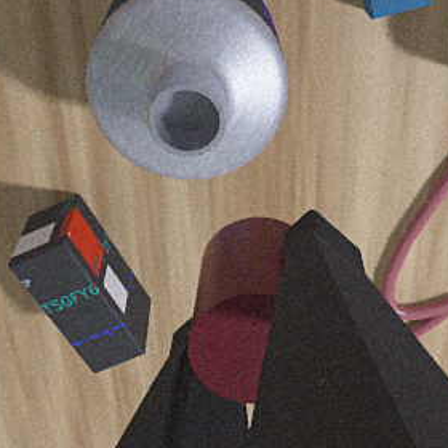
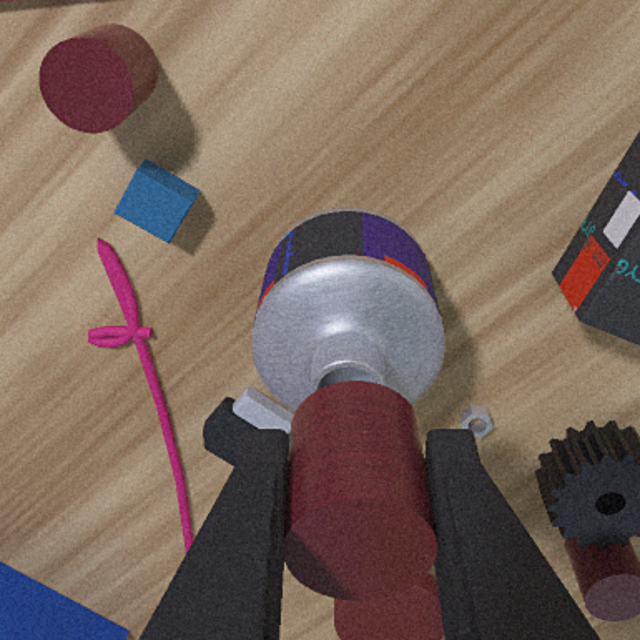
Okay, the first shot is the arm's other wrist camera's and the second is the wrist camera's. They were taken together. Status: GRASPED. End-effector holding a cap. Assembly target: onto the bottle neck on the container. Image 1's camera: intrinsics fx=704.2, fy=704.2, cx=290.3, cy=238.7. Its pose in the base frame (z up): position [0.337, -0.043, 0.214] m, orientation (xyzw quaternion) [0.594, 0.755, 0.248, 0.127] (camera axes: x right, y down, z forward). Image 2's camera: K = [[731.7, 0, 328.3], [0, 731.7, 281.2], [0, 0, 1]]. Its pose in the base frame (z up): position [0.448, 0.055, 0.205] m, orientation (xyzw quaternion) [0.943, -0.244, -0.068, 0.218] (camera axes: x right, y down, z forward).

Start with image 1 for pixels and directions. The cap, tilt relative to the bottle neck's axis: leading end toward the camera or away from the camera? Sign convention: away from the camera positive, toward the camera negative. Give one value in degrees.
3
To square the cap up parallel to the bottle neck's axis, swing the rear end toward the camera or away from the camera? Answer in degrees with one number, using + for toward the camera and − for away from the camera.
-3
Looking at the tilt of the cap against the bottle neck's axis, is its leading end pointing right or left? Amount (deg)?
Right, 4°
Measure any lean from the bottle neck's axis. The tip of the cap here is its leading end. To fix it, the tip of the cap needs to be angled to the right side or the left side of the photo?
It needs to be angled to the left side.
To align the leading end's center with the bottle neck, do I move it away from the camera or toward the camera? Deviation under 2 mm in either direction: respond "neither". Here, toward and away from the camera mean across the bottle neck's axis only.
Toward
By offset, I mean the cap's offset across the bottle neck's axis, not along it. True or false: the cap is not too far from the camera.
False
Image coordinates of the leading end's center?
(259, 267)
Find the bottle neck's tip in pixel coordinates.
(187, 121)
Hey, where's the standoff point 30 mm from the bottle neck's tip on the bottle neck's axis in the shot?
(183, 180)
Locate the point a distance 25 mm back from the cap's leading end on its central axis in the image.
(257, 346)
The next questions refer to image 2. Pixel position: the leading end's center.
(354, 429)
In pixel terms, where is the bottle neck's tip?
(348, 393)
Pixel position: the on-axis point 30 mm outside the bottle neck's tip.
(348, 478)
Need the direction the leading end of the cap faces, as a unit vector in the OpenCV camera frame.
[0.00, -0.52, 0.85]
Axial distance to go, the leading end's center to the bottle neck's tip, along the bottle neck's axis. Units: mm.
40.2 mm
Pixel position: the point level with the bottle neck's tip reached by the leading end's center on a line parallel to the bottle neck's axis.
(352, 319)
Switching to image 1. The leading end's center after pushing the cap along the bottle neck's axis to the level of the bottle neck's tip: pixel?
(249, 176)
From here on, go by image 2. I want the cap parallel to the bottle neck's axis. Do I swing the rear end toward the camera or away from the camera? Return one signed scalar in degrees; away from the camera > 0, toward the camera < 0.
-5
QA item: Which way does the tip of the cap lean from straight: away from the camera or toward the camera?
The tip leans 5° toward the camera.
